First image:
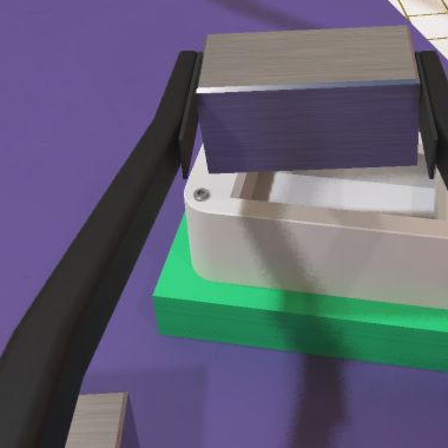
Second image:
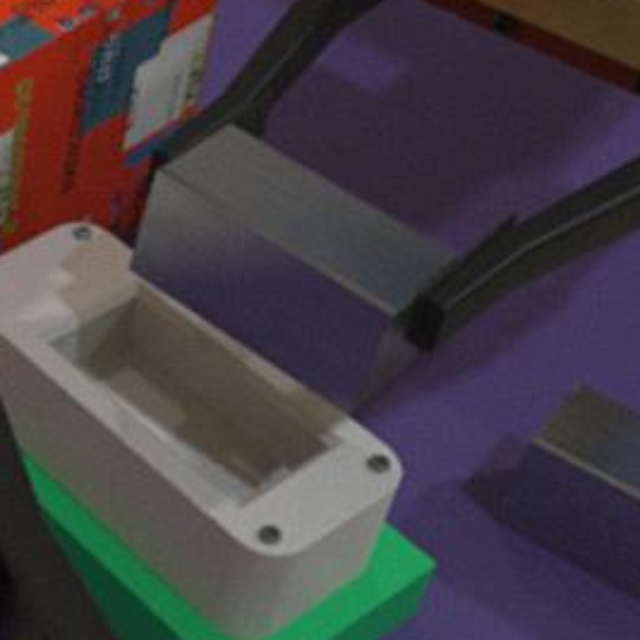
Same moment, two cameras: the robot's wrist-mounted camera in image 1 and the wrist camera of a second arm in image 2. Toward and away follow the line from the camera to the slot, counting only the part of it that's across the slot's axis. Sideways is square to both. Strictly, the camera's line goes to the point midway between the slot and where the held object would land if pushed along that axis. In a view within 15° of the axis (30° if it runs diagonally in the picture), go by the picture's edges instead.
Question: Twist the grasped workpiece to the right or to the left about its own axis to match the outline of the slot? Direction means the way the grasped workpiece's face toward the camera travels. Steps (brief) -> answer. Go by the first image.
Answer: Across its bottom, its midline runs from (217, 144) to (408, 136)
Matched to the slot, that would run from (219, 134) to (409, 145)
So it's rolled about 8° to the right
So: left

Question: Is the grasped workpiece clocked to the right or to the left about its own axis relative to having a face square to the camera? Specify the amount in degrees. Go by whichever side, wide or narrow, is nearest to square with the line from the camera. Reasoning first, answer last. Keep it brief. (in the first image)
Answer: Across its bottom, its midline runs from (217, 144) to (408, 136)
Square to the camera, that would run from (216, 146) to (408, 133)
So it's rolled about 2° to the left
So: 2° left

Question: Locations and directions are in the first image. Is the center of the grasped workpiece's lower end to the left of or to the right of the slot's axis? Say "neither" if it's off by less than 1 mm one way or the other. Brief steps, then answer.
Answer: Bottom at (312, 140), slot at (342, 170)
Gap along the axis ≈ 19.7 mm
Pushed straight in, it lands at (312, 195)
Its miss has a component of 29.3 px to the left
Scale that way ≈ 3.58 px/mm
Offset = 29.3 / 3.58 = 8.2 mm
So: left

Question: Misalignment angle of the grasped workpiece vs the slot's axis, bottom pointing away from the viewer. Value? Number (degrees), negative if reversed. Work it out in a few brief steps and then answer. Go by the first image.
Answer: Bottom at (312, 140)
20 mm back along its center line: (308, 79)
If it were straight, that would be at (312, 77)
The difference has a component of 2.3 px toward the viewer
At about 2.39 px/mm, that's 2.3 / 2.39 = 1.0 mm
Its back end leans asin(1.0 / 20) = 3° that way, so its bottom points away from the viewer
So: 3

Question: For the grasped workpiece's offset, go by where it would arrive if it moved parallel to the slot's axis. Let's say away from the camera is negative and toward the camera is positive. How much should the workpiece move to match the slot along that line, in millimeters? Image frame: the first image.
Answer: -10.0 mm
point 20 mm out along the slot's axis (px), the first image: (343, 115)
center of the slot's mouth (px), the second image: (185, 386)
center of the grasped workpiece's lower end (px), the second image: (266, 316)
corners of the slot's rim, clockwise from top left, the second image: (49, 336), (138, 288), (331, 440), (239, 498)
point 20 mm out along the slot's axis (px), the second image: (201, 316)
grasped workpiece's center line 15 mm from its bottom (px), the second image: (288, 260)
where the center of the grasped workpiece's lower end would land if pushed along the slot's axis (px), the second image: (248, 384)

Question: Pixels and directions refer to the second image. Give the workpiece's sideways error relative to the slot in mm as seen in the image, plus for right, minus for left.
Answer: +12.0 mm

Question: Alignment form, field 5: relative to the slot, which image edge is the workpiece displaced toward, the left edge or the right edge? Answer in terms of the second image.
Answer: Right edge

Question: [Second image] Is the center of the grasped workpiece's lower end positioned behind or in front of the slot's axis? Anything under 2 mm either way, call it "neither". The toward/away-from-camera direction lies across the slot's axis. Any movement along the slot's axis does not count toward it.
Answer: behind

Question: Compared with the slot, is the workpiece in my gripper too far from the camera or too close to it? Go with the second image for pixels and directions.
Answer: It's too far from the camera.
